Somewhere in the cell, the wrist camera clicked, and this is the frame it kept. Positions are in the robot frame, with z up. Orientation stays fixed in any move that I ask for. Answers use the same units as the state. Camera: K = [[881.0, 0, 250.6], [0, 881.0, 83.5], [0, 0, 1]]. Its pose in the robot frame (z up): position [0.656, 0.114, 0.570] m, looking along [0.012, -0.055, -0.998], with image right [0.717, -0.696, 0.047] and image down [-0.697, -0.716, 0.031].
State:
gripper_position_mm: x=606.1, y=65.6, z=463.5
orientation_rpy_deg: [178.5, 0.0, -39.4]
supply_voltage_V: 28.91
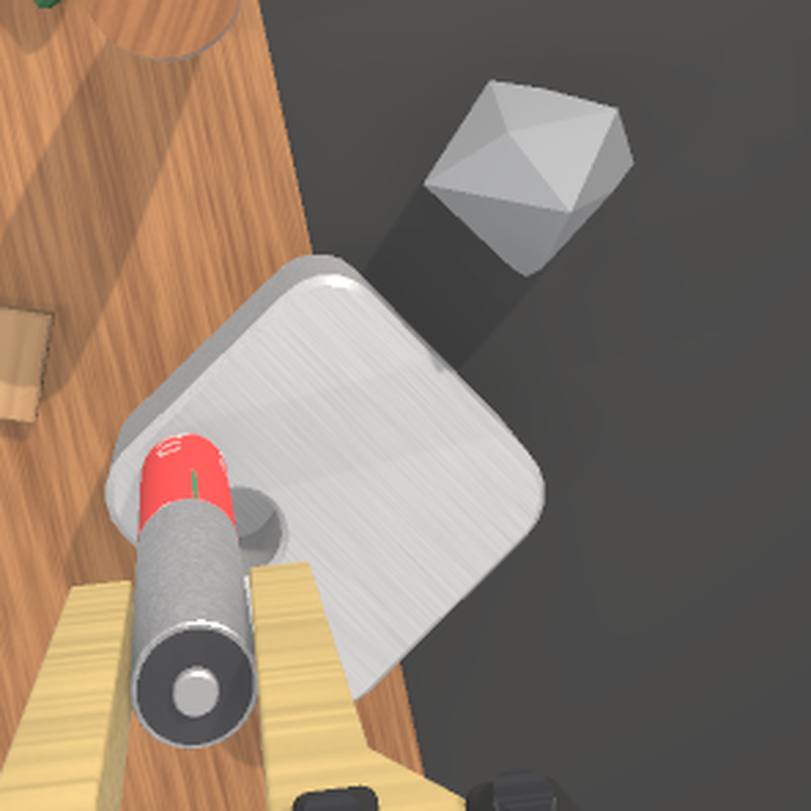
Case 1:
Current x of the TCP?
606.1 mm
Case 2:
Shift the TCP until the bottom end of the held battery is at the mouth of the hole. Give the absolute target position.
x=604.1, y=50.7, z=461.1
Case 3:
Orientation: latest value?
[178.5, 0.0, -39.4]
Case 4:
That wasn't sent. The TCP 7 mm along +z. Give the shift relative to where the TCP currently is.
x=0.0, y=0.0, z=7.0
